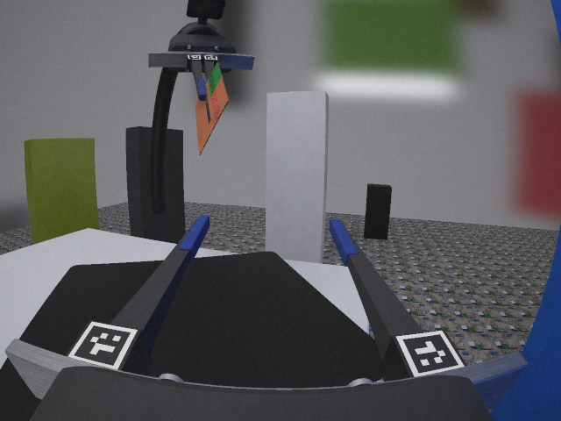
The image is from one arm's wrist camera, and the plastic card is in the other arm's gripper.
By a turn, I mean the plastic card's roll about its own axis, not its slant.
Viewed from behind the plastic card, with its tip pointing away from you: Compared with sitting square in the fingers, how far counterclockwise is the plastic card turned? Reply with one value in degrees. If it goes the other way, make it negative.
20

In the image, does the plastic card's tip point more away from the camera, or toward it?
Toward
